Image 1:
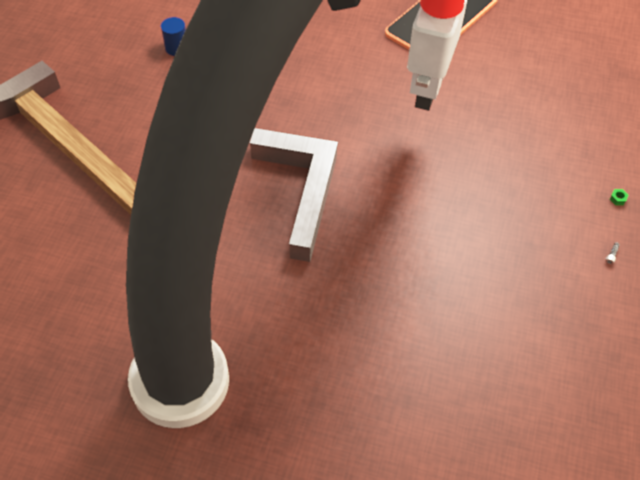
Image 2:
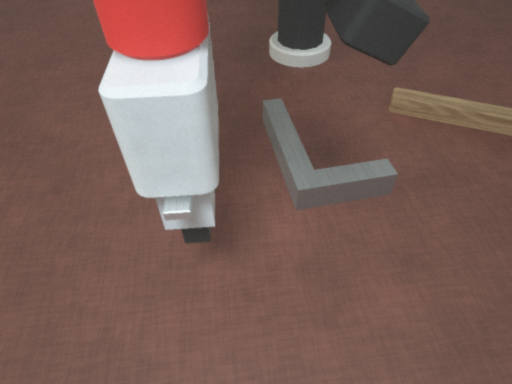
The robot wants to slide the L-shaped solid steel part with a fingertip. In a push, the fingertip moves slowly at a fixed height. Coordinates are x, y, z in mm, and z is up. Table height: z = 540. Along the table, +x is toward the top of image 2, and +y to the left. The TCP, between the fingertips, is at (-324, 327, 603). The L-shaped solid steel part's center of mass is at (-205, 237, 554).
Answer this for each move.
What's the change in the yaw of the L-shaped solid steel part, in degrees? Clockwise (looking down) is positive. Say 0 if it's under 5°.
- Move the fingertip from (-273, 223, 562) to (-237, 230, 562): 0
